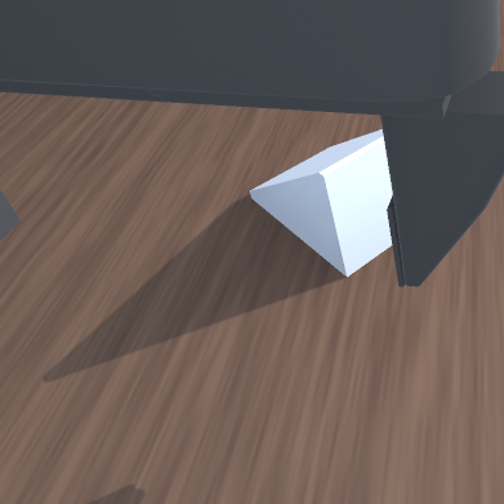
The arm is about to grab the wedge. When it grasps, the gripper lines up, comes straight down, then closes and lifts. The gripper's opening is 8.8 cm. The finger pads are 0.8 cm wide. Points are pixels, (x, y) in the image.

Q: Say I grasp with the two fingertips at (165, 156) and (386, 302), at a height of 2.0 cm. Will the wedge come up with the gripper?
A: No
